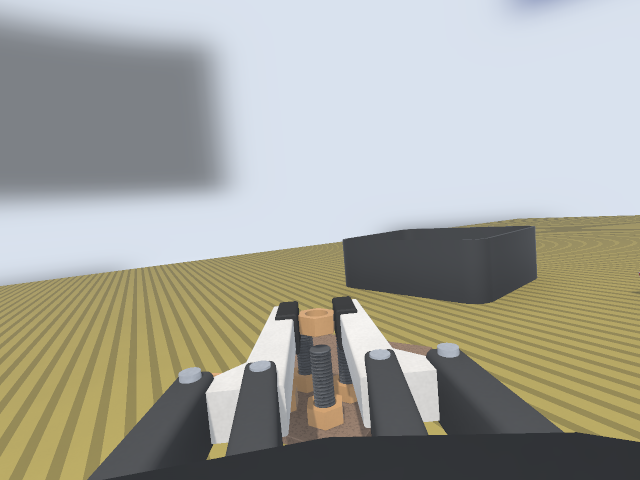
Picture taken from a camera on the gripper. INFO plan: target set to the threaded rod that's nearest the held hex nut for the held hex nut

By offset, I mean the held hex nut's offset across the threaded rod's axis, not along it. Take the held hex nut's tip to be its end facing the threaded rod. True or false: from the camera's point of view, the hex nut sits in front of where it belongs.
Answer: False
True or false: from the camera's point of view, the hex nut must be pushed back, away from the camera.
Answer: False
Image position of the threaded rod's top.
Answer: (320, 348)
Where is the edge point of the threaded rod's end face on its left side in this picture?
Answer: (309, 349)
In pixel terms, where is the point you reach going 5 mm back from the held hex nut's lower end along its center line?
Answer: (316, 317)
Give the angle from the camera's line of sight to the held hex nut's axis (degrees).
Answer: 71°
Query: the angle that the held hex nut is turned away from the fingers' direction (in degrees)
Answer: 90°
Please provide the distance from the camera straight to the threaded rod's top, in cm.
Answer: 13.6 cm
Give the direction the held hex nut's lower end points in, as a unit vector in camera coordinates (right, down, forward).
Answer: [0.05, 1.00, 0.07]
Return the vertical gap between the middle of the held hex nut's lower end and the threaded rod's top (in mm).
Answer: 5.3 mm
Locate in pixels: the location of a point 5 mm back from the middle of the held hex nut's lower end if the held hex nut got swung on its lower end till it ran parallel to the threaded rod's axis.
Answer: (316, 317)
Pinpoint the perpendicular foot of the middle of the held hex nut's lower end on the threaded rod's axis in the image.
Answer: (318, 334)
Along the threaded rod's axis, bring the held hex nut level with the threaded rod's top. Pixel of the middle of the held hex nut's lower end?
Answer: (318, 344)
